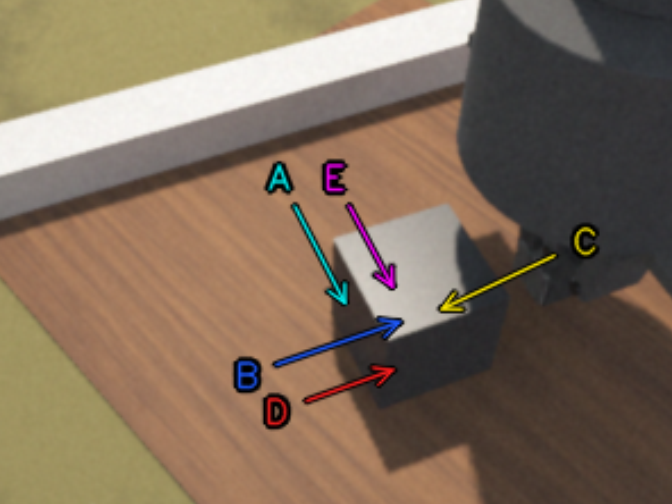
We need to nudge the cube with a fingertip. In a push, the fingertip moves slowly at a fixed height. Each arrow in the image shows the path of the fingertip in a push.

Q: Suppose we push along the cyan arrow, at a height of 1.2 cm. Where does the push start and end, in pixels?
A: From (294, 205) to (345, 303)

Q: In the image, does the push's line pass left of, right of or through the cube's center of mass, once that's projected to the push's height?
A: Left of it

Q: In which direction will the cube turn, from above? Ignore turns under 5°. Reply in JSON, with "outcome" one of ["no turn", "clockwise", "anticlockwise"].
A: {"outcome": "anticlockwise"}
